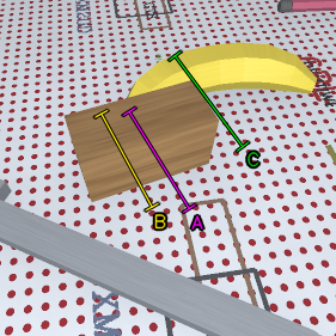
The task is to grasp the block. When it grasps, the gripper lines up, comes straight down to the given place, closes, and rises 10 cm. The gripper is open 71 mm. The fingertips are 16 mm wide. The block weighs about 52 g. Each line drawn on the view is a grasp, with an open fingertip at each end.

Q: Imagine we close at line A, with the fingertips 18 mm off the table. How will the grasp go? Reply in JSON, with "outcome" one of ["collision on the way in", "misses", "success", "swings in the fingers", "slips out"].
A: {"outcome": "success"}
